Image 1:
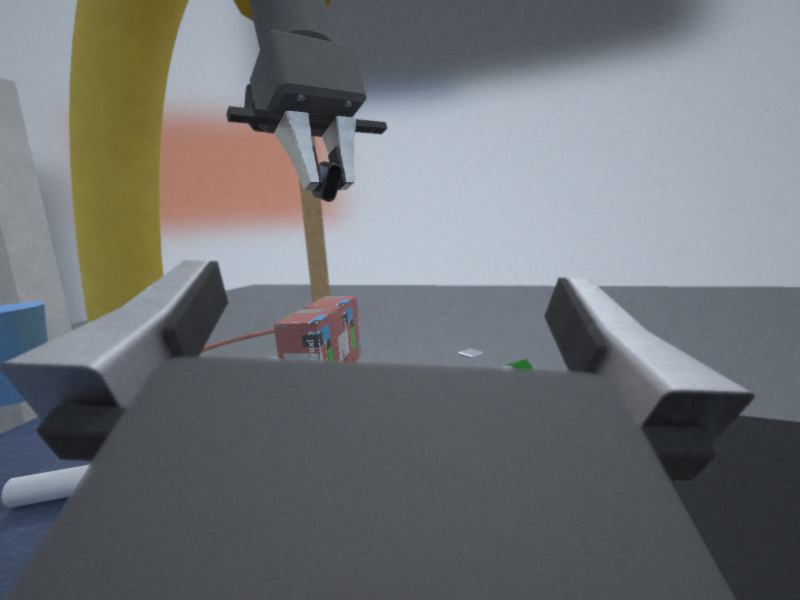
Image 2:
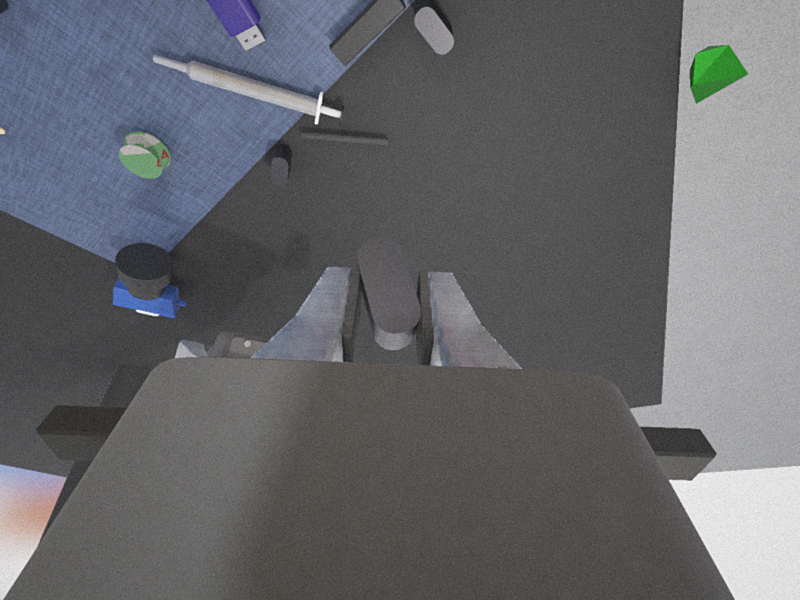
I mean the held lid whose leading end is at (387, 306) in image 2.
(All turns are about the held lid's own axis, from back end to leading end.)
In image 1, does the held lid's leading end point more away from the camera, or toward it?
Toward

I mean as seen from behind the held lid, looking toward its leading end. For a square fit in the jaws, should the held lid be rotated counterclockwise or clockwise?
Clockwise

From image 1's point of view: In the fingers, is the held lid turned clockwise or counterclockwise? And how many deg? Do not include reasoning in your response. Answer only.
Clockwise, 17°

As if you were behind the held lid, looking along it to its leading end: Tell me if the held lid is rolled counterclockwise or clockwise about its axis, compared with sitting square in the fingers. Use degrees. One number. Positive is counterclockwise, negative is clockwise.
+17
